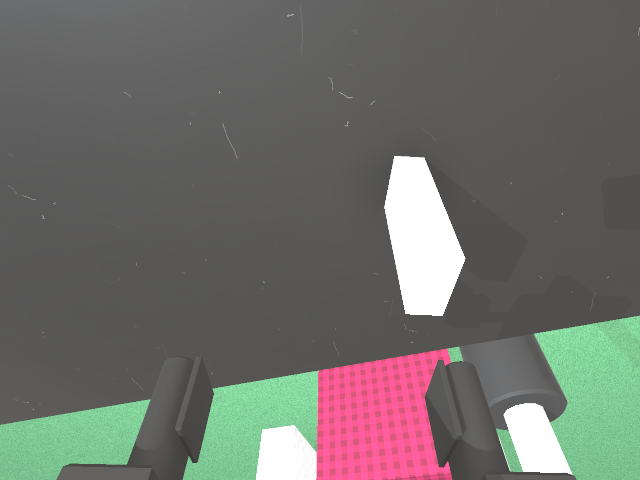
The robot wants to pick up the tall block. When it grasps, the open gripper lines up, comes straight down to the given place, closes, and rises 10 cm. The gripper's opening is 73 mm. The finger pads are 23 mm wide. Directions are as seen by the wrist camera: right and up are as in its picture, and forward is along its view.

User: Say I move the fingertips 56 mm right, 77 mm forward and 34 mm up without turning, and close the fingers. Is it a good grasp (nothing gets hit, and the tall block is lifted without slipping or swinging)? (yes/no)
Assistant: yes

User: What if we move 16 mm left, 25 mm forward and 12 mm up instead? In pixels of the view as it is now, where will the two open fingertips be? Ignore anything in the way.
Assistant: (186, 321) and (371, 324)

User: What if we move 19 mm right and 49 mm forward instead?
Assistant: (281, 337) and (442, 340)

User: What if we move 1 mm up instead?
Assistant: (208, 373) and (430, 377)
